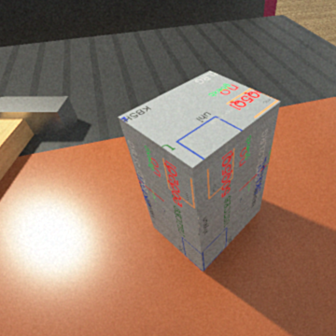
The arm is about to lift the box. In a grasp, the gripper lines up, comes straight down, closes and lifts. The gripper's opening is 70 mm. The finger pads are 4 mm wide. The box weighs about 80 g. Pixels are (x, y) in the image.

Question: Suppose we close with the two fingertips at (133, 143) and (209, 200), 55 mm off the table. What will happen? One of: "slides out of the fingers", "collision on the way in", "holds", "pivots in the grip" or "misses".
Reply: collision on the way in
